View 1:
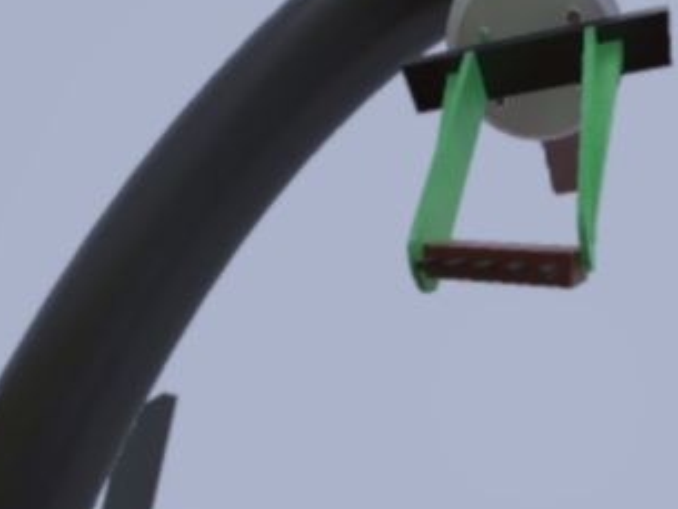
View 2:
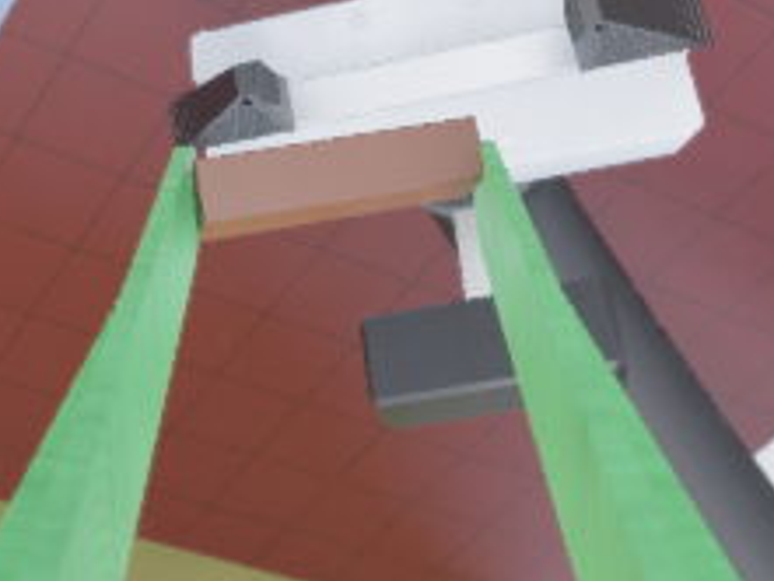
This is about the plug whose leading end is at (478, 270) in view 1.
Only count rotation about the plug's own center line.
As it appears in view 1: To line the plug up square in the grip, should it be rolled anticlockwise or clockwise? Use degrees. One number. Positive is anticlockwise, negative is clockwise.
10
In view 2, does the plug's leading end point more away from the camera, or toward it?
away
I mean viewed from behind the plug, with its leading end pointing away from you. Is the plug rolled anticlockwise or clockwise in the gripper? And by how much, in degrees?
anticlockwise, 10 degrees
